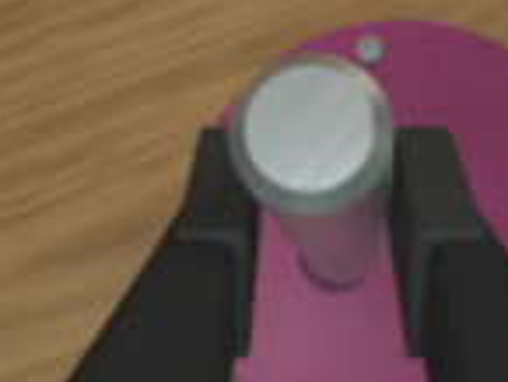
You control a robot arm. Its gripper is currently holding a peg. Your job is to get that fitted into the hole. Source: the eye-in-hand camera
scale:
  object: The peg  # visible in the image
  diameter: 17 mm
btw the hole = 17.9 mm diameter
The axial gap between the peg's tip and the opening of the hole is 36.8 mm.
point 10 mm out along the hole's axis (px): (337, 252)
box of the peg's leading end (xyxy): [311, 208, 377, 273]
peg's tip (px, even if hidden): (344, 240)
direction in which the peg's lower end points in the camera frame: [0.13, 0.27, 0.95]
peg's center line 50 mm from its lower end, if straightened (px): (364, 210)
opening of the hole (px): (335, 255)
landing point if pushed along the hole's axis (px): (335, 254)
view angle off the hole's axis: 5°
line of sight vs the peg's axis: 7°
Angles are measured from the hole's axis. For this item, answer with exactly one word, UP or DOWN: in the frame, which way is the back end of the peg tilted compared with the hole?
UP
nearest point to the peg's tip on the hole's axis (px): (344, 242)
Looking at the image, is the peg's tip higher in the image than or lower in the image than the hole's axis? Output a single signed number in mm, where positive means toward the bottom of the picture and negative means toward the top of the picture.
-0.3
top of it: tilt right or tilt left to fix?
right
